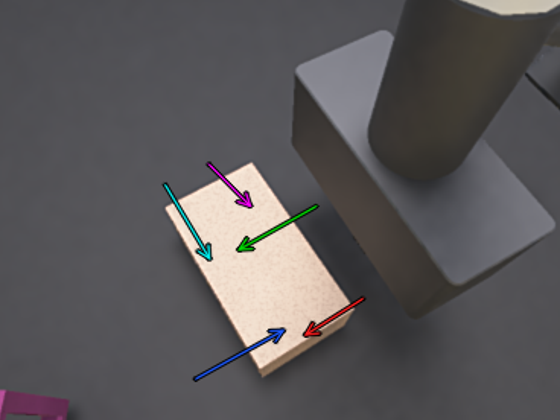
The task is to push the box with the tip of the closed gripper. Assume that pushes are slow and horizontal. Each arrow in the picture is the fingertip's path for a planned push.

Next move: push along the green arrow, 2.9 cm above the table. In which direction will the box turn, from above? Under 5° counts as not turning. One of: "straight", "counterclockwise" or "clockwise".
counterclockwise
